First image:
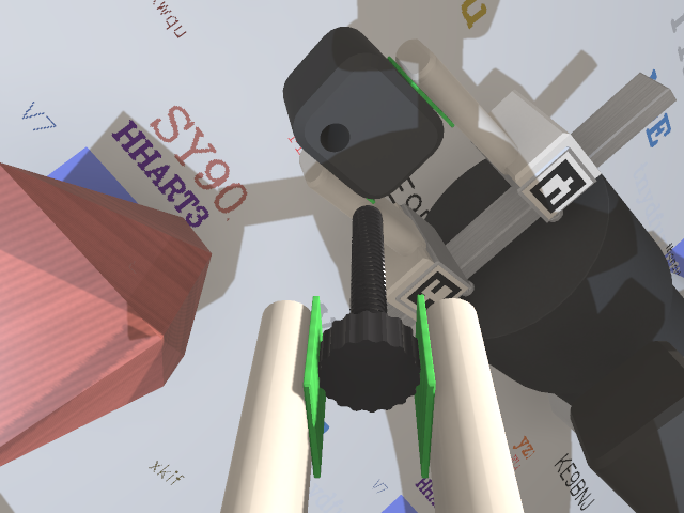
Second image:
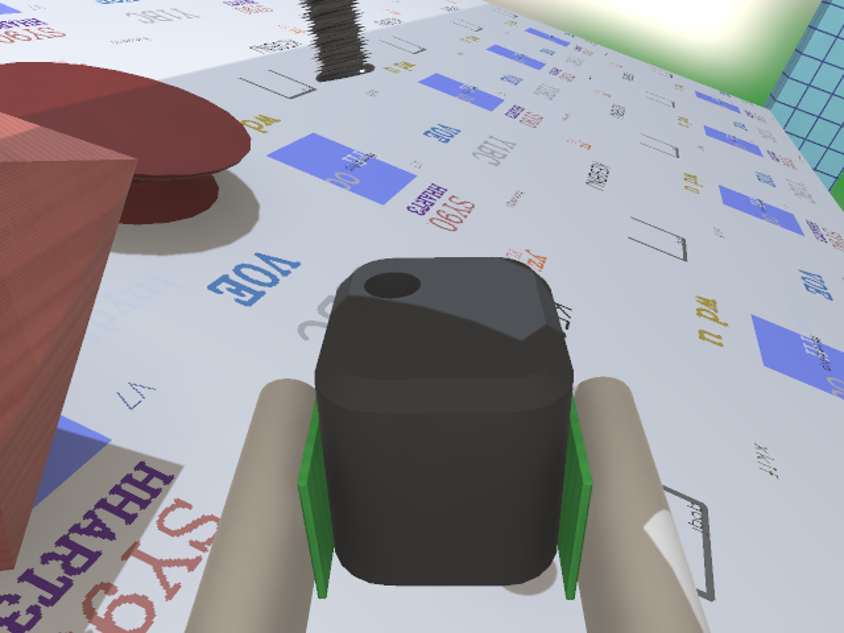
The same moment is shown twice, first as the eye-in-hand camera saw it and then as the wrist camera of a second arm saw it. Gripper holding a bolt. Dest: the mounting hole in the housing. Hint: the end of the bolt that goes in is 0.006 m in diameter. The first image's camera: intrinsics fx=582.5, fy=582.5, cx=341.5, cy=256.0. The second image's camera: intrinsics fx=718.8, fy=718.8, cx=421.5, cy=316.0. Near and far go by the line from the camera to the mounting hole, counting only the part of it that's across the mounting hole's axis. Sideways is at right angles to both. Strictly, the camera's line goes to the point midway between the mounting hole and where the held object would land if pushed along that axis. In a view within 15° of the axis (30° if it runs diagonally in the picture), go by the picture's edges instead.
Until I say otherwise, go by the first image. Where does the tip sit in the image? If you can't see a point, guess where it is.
(367, 217)
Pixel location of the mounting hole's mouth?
(335, 137)
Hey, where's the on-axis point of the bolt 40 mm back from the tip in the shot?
(369, 368)
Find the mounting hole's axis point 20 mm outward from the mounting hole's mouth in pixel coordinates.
(352, 177)
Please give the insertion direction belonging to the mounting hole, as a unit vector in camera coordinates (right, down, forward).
[-0.18, -0.55, 0.81]
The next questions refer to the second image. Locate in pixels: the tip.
(346, 76)
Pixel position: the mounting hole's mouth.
(392, 284)
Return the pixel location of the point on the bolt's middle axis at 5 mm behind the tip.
(334, 20)
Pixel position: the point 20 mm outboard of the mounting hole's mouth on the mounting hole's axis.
(383, 117)
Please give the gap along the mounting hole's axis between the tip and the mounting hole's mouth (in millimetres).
25.5 mm
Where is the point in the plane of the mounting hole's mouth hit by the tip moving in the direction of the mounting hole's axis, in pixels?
(363, 308)
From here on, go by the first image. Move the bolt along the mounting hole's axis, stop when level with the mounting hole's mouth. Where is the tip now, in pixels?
(344, 162)
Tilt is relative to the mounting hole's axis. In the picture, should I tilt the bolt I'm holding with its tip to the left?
Yes
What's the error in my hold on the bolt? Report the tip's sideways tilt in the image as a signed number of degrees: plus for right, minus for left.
12°
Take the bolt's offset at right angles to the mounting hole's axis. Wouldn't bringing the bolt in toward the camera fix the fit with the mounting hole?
Yes
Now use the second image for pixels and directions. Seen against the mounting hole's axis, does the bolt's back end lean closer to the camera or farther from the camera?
farther
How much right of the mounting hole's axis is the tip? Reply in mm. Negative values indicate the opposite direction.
-3.5
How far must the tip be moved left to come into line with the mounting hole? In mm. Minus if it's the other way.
-3.5
